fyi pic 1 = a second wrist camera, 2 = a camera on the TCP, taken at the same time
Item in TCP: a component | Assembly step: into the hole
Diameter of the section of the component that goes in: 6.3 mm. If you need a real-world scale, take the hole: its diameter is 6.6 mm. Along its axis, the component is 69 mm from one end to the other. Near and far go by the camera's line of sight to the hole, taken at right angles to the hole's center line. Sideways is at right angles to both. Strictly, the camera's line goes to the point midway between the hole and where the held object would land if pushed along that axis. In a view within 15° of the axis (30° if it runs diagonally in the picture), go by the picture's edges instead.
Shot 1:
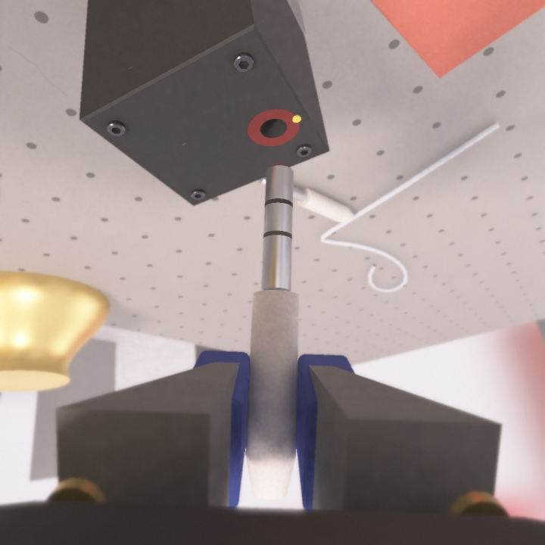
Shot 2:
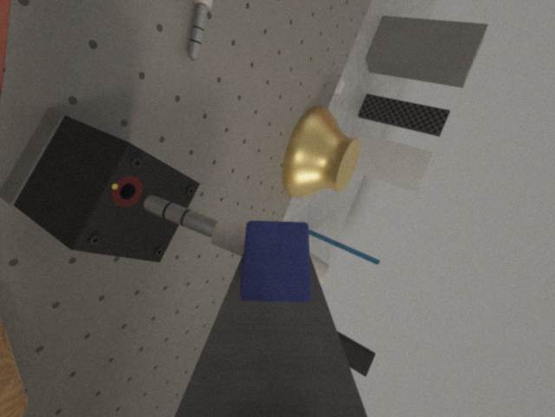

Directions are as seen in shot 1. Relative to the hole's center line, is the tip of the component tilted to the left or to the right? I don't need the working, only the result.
right
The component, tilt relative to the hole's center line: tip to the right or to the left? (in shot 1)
right
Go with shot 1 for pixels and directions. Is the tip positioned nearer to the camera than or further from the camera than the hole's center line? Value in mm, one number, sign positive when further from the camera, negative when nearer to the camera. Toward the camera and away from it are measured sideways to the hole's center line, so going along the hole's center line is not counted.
0
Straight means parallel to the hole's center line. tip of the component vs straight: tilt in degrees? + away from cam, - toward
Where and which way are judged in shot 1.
-8°
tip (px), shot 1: (280, 168)
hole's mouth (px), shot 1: (273, 128)
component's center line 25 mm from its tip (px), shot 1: (276, 272)
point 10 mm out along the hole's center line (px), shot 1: (278, 161)
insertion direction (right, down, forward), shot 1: [-0.12, -0.91, 0.41]
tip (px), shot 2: (147, 202)
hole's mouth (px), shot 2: (127, 191)
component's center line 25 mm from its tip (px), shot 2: (206, 226)
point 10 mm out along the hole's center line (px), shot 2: (144, 200)
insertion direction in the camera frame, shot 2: [-0.83, -0.36, 0.43]
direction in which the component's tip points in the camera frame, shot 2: [-0.91, -0.34, 0.23]
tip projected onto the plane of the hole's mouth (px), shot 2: (128, 191)
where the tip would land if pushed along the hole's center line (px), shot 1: (273, 128)
